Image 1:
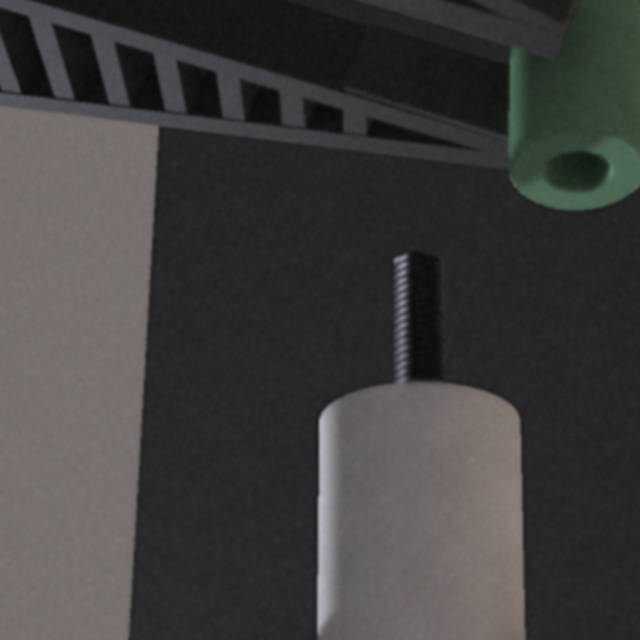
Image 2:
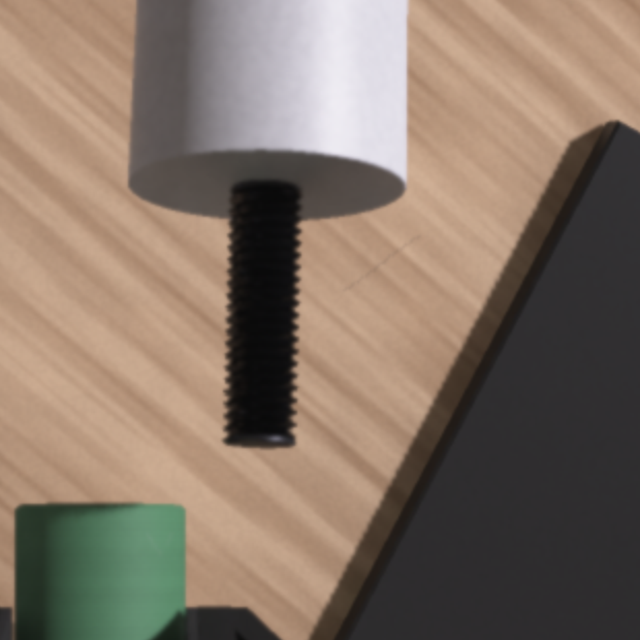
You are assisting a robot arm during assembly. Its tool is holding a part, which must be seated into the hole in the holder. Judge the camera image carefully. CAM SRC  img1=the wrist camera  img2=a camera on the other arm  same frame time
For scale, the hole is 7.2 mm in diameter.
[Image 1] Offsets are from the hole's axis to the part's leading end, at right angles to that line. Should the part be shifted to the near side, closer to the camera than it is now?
Yes

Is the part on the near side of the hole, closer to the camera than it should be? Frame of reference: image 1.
No

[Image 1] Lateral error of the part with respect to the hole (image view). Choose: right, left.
Left

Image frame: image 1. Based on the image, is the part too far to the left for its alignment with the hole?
Yes

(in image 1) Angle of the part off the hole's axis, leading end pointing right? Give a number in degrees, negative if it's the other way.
-2

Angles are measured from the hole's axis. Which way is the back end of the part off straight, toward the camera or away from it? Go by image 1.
Away from the camera, by 2°.

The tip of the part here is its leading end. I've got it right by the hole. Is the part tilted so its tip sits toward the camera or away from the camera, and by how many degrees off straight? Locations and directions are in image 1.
Tip toward the camera, 2°

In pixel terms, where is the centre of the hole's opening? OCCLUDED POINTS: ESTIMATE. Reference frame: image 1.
(578, 172)

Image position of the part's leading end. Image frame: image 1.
(419, 261)

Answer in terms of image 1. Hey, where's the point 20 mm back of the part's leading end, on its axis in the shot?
(420, 419)

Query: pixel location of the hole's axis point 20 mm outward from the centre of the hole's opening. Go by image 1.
(580, 334)

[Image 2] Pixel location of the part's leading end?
(259, 444)

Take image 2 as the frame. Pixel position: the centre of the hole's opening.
(100, 504)

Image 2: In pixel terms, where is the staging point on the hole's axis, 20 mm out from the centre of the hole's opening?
(101, 279)

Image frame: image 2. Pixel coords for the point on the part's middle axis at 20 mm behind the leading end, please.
(265, 194)

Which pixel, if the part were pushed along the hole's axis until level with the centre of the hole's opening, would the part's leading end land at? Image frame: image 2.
(259, 499)

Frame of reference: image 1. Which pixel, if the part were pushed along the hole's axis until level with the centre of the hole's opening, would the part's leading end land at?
(420, 229)

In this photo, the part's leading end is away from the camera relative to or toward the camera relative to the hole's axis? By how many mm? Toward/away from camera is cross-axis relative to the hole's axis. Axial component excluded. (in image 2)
17 mm toward

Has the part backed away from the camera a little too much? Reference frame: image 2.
No

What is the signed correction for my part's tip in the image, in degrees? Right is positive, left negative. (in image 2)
2°

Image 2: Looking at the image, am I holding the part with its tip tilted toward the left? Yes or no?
Yes
